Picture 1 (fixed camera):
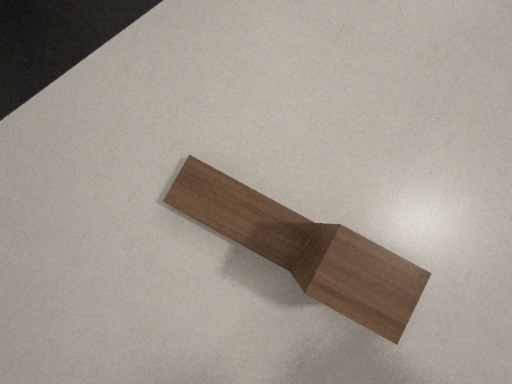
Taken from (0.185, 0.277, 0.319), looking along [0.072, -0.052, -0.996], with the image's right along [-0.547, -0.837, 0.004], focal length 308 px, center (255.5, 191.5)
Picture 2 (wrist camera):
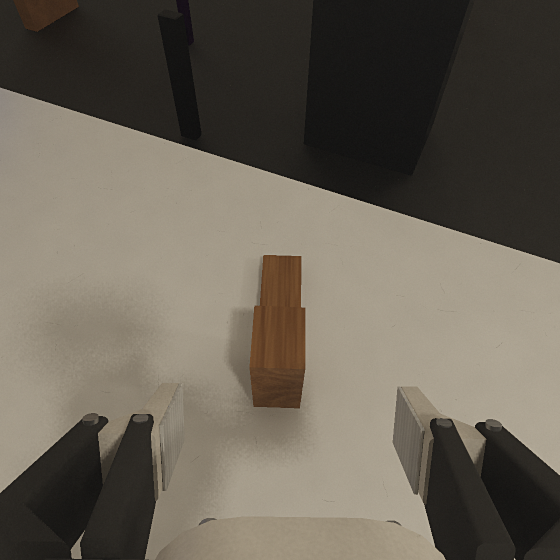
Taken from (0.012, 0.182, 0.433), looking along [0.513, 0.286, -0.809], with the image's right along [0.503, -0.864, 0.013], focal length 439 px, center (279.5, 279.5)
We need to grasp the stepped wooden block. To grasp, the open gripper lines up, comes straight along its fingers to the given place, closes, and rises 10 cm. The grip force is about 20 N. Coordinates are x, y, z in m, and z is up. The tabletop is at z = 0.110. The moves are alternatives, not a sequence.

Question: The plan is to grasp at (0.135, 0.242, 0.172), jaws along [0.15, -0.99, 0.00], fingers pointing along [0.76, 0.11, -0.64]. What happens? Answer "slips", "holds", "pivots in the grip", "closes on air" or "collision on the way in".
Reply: holds

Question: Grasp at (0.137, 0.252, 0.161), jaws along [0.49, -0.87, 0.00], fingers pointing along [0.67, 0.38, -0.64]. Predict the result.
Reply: It's held firmly, and lifts cleanly.

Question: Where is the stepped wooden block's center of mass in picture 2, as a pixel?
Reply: (278, 342)

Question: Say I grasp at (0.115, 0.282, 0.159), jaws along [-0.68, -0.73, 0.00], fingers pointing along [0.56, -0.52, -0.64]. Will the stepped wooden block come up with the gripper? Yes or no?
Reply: No

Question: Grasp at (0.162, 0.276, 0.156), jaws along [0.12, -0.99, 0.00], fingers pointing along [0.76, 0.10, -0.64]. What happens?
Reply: A finger hits the stepped wooden block on the way in.

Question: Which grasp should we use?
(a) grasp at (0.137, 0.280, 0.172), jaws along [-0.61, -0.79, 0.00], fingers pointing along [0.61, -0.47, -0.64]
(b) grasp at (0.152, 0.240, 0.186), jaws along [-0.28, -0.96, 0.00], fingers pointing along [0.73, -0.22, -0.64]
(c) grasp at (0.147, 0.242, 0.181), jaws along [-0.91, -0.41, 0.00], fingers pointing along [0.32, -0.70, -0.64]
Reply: (c)
